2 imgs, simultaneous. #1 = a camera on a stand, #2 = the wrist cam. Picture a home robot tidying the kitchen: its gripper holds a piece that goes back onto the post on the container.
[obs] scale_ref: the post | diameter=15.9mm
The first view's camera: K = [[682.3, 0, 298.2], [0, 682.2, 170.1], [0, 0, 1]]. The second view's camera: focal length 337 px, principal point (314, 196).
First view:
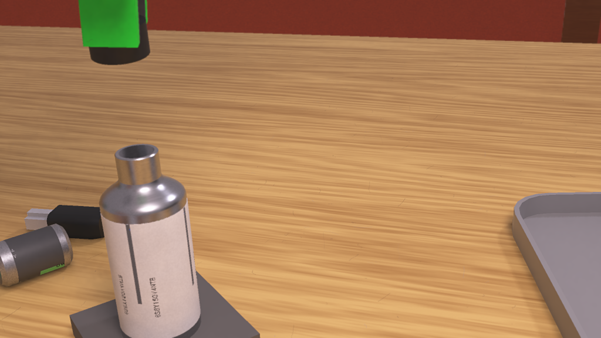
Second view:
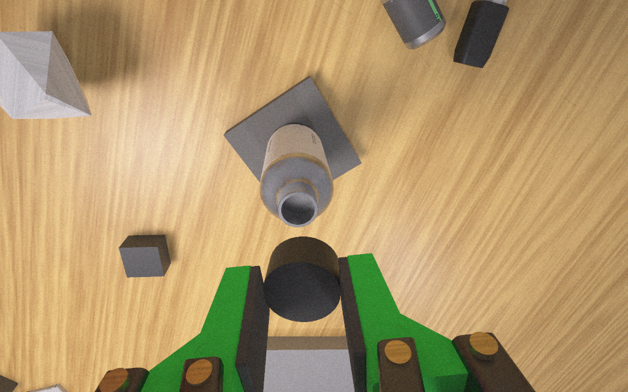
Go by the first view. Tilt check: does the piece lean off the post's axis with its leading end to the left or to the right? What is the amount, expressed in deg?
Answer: right, 0.6 degrees
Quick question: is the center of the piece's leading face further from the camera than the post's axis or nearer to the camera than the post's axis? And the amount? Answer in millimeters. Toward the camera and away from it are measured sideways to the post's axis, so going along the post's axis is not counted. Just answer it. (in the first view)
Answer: further, 1 mm
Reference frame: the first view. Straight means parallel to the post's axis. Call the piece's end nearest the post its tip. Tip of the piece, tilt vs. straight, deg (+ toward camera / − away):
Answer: -6.1°
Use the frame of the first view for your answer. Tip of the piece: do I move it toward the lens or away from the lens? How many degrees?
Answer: Toward the lens, 6.1°
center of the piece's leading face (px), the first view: (120, 54)
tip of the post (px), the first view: (136, 151)
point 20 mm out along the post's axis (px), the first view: (128, 99)
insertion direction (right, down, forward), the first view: [0.04, 0.92, 0.40]
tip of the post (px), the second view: (298, 210)
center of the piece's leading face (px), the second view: (304, 265)
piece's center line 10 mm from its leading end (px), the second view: (302, 288)
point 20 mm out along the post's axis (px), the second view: (299, 238)
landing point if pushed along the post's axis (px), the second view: (300, 208)
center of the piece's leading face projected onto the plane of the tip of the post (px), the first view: (134, 150)
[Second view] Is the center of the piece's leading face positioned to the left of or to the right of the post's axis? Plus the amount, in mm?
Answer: right, 1 mm
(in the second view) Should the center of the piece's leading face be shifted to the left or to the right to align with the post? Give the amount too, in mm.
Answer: left, 1 mm
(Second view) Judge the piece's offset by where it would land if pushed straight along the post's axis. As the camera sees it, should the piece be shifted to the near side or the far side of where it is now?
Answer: the far side
